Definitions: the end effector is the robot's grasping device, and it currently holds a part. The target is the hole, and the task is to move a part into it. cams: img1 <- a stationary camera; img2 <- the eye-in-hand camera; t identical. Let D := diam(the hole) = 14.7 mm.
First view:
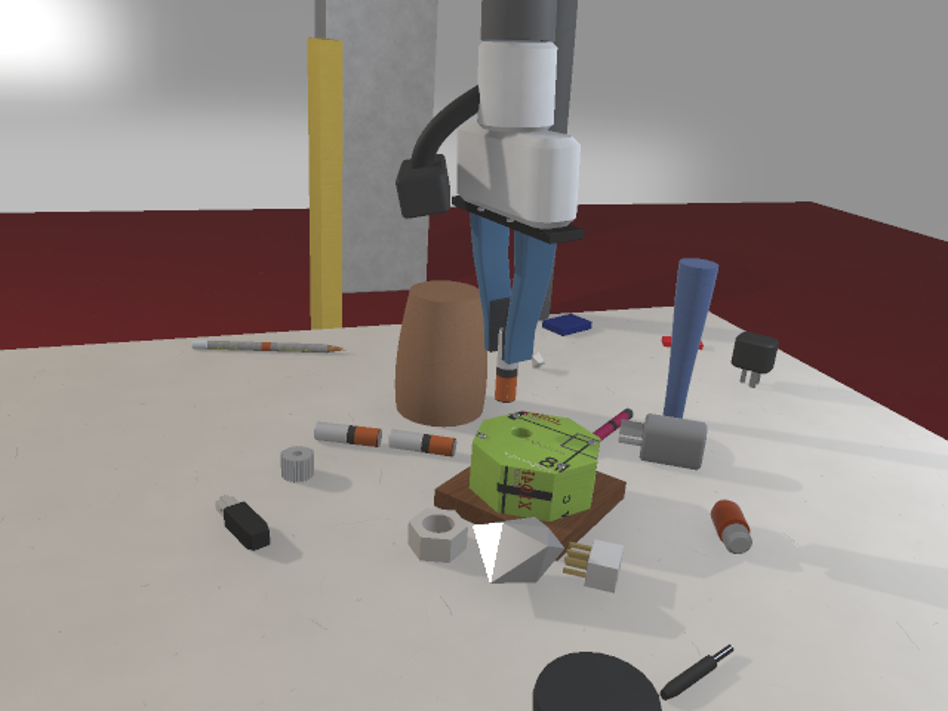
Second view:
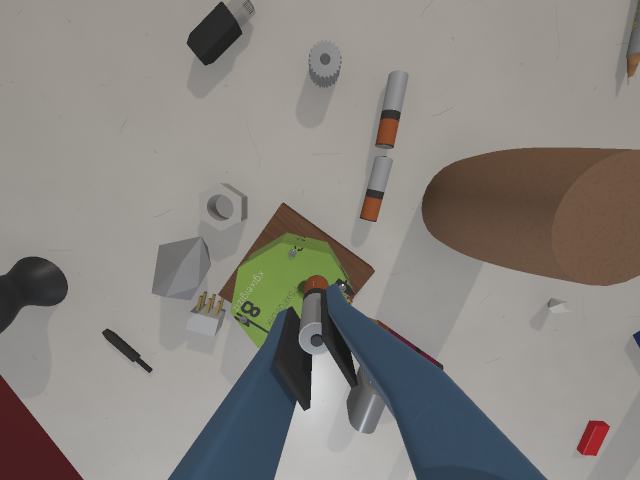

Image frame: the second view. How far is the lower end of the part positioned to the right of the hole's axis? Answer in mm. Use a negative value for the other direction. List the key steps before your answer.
Leading end at (316, 286), hole at (307, 290)
Gap along the axis ≈ 21.6 mm
Pushed straight in, it lands at (316, 273)
Its miss has a component of 8.3 px to the right
Scale that way ≈ 1.45 px/mm
Offset = 8.3 / 1.45 = 5.7 mm
Final answer: 5.7
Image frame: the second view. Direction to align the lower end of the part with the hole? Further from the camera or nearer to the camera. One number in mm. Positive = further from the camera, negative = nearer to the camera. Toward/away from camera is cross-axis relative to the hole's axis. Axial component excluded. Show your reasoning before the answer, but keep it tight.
The second view: leading end at (316, 286), hole at (307, 290)
The first view: leading end at (505, 398), hole at (521, 432)
Let g be the gap along the axis, d the offset away from the second view's camera, and s the offset to the right in the second view
s ≈ 5.7 mm
In the second view it looks -2.6 mm out along the axis: 0.43 g + 0.9 d - 0.04 s = -2.6
In the first view it looks 21.3 mm out along the axis: 0.89 g + 0.04 d + 0.45 s = 21.3
Solving: g = 21.6 mm, d = -13.0 mm
Final answer: 13.0
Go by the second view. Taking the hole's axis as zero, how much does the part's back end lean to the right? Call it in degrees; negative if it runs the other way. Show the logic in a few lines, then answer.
Leading end at (316, 286)
50 mm back along its center line: (316, 339)
If it were straight, that would be at (317, 340)
The difference has a component of 1.1 px to the left
At about 2.62 px/mm, that's 1.1 / 2.62 = 0.4 mm
Its back end leans asin(0.4 / 50) = 0° that way
Final answer: 0
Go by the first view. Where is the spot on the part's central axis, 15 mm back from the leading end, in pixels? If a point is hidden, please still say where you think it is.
(506, 378)
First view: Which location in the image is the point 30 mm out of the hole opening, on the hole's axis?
(525, 392)
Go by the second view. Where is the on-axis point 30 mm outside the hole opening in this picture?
(306, 313)
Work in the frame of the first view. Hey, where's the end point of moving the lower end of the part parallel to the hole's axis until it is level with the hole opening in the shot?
(502, 427)
